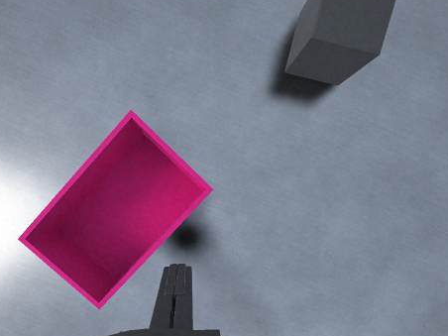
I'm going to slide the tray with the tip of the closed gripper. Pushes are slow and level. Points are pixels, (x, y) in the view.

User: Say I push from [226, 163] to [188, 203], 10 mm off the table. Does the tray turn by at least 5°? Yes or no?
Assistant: Yes
